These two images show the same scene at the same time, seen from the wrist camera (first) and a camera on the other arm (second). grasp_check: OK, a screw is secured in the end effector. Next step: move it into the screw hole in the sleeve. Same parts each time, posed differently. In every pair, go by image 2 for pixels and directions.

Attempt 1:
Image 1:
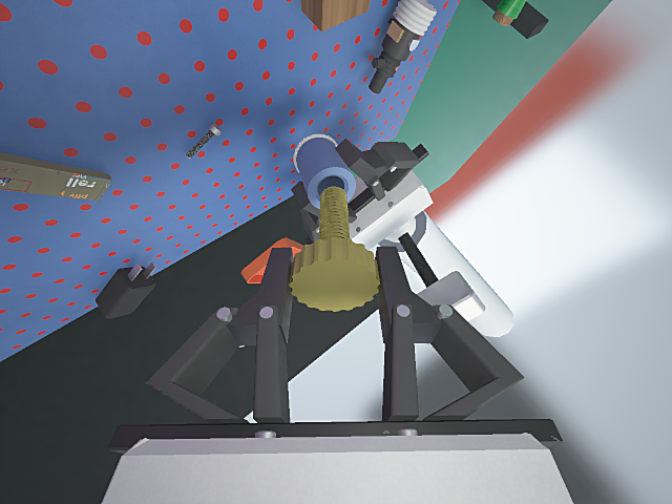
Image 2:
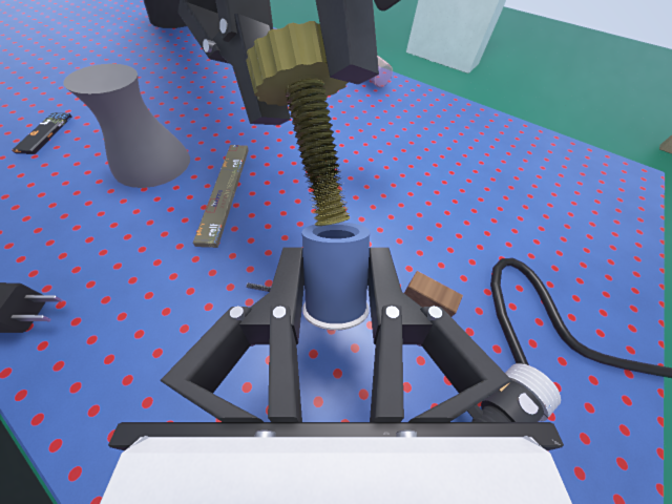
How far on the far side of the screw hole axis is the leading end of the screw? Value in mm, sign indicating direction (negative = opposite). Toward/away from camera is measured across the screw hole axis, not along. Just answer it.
-1
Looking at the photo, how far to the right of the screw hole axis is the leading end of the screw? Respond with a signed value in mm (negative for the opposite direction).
-1
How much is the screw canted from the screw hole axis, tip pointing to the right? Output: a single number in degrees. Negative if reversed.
12
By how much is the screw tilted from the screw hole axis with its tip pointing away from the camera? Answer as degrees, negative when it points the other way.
-9
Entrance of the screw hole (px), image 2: [335, 231]
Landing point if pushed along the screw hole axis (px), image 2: [332, 232]
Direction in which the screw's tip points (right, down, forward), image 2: [0.20, 0.96, 0.22]

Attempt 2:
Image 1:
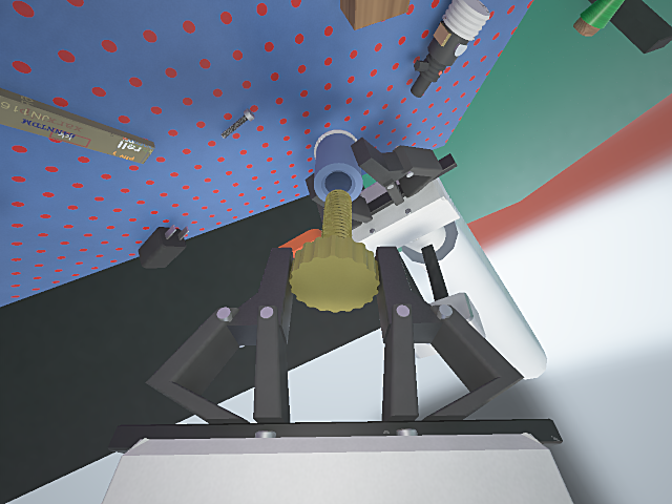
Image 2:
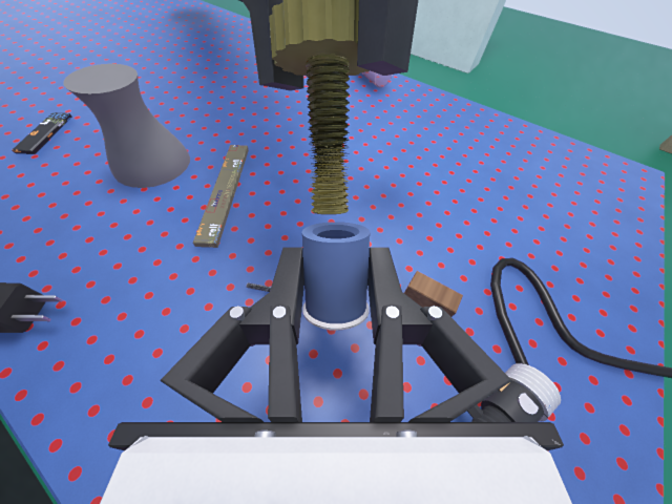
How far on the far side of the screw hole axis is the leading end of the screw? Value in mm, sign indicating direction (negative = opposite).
-3
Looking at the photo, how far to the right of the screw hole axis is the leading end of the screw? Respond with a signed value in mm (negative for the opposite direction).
-3
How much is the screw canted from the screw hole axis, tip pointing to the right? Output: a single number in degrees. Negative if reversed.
1
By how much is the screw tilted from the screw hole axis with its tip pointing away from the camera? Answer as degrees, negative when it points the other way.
-4
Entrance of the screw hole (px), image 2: [335, 231]
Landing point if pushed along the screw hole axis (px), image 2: [330, 233]
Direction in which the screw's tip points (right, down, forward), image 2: [0.01, 0.95, 0.31]

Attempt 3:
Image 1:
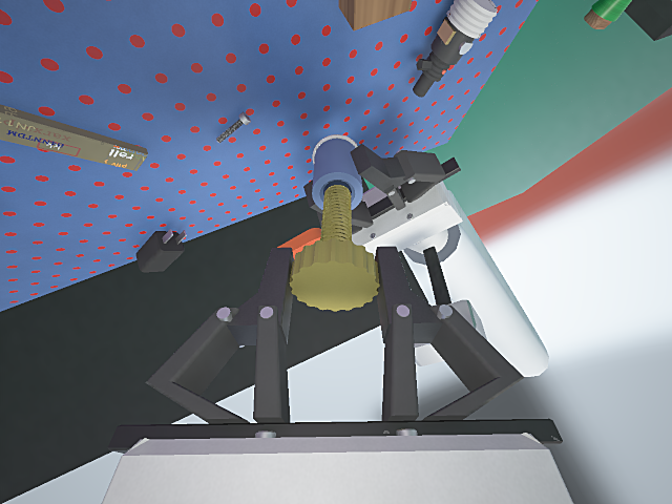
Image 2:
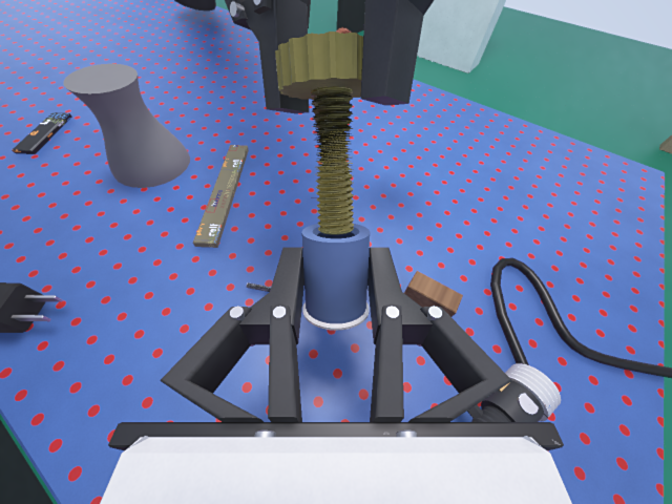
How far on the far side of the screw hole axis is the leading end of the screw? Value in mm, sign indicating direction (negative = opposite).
0
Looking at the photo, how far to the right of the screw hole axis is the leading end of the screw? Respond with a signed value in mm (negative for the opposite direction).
0
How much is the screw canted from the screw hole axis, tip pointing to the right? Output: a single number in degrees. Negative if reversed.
2
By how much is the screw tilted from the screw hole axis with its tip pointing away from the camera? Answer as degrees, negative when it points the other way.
-1
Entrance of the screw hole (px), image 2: [335, 231]
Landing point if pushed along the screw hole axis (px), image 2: [336, 231]
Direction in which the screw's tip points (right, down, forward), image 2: [0.03, 0.94, 0.35]

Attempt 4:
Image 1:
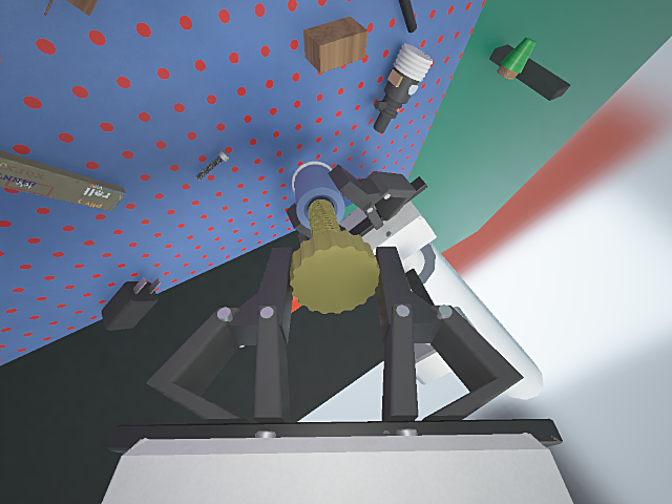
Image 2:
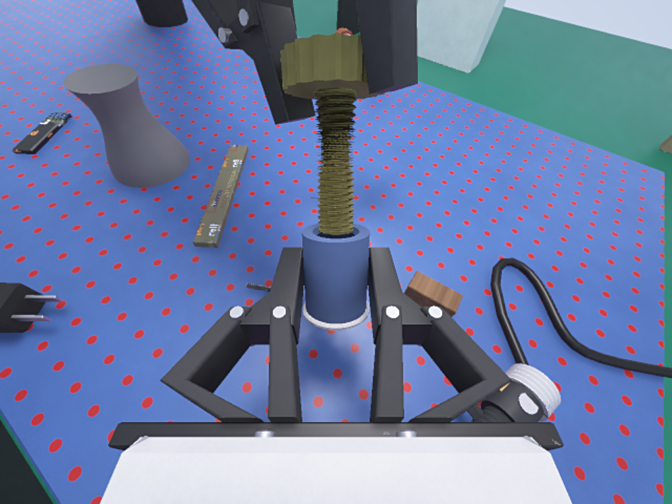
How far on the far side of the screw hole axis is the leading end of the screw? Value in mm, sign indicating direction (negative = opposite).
0
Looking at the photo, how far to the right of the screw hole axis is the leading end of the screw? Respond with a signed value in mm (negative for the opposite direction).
0
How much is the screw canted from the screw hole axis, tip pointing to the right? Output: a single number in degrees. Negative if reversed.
0
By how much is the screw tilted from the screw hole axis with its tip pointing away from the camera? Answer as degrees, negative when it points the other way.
-1
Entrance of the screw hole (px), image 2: [335, 231]
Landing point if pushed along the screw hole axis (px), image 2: [335, 231]
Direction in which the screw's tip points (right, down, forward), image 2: [0.00, 0.94, 0.35]
